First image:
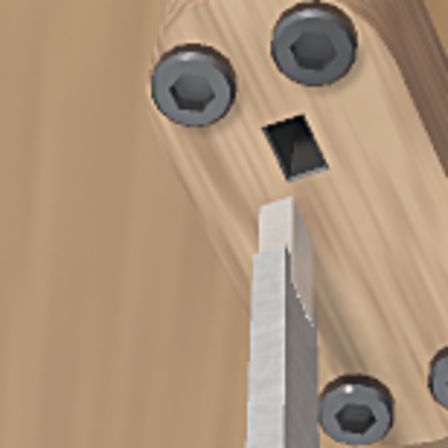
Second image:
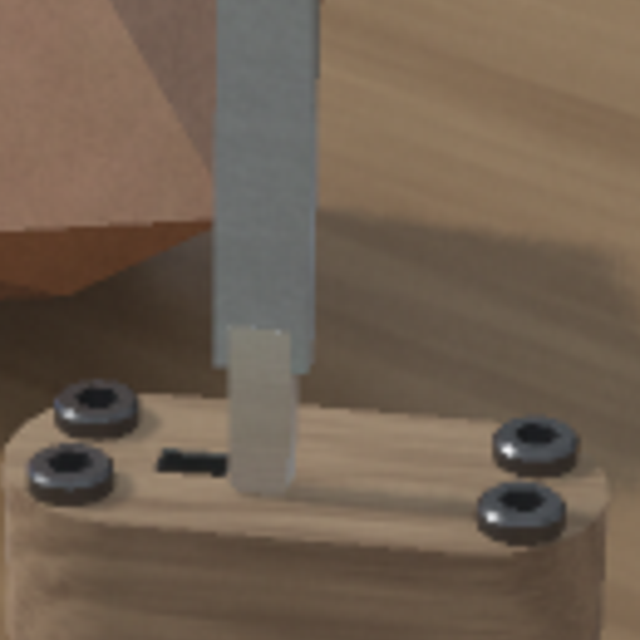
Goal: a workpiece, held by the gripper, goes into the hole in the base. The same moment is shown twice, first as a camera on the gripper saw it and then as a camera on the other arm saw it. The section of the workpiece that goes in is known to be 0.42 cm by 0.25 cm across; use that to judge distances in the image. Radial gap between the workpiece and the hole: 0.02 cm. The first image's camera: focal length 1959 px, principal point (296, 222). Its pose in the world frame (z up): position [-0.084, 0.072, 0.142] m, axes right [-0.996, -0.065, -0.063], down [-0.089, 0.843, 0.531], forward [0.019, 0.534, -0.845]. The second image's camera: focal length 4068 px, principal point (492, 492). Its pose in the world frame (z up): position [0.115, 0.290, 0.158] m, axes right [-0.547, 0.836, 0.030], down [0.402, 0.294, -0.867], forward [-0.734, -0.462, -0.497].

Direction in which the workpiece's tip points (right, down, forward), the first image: [0.00, -0.51, 0.86]

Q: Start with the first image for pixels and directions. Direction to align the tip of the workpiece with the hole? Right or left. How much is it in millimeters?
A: 0 mm

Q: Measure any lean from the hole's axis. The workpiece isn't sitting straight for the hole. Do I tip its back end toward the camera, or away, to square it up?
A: Away

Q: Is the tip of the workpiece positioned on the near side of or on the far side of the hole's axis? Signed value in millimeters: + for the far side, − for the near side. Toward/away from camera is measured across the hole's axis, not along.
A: 6

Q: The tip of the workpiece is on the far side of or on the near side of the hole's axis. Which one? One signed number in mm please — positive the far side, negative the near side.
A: 6
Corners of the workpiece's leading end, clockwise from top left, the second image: (240, 478), (289, 483), (283, 495), (234, 490)
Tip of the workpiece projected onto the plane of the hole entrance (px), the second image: (262, 489)
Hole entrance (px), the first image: (295, 148)

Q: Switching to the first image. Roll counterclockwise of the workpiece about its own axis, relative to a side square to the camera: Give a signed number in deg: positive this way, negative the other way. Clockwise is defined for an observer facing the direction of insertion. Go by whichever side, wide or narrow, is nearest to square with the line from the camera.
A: 21
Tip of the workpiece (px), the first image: (286, 219)

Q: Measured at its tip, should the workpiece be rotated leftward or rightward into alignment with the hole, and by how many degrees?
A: Rightward, 3°

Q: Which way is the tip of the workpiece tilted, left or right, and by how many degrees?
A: Left, 3 degrees
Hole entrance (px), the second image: (193, 462)
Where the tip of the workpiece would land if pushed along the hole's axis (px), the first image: (286, 217)
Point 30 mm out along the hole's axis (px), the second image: (191, 61)
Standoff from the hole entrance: 0 mm
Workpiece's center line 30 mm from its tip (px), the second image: (267, 70)
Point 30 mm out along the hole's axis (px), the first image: (263, 399)
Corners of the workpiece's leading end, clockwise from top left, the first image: (265, 205), (291, 196), (307, 233), (281, 241)
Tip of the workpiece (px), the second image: (262, 486)

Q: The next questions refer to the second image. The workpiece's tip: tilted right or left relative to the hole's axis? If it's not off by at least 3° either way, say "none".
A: none

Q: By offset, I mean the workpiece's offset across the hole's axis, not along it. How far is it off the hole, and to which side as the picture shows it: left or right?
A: 5 mm to the right

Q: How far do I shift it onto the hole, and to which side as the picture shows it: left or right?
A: 5 mm to the left
